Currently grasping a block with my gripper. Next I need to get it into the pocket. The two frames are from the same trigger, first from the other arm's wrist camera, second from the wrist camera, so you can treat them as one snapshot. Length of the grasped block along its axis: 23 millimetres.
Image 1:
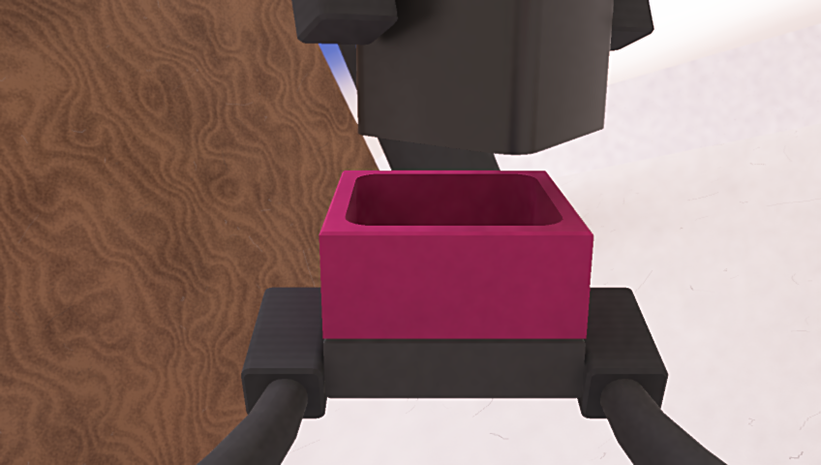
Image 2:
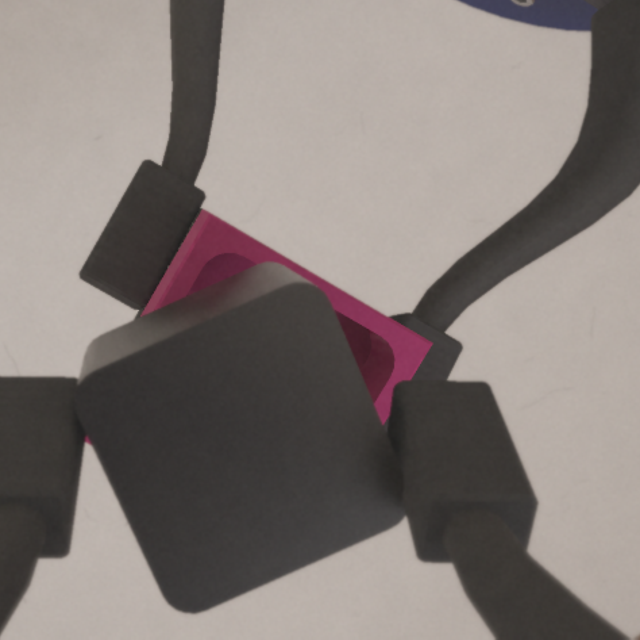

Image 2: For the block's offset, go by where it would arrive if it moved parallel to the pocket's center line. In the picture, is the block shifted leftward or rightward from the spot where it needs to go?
It's shifted leftward.

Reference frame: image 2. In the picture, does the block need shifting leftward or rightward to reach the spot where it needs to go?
It needs shifting rightward.

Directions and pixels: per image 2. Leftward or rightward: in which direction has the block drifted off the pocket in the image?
Leftward

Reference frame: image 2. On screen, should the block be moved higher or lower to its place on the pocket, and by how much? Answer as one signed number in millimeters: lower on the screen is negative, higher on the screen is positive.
-0.8 mm

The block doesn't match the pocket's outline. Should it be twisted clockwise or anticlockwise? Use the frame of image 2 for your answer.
anticlockwise

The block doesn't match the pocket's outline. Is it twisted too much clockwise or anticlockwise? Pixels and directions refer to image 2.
clockwise

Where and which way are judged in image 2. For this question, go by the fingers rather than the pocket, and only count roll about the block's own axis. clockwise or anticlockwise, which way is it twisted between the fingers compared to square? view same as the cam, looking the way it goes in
anticlockwise

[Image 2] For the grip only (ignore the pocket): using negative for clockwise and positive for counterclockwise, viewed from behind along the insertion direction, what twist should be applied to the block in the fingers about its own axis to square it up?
-24.5°
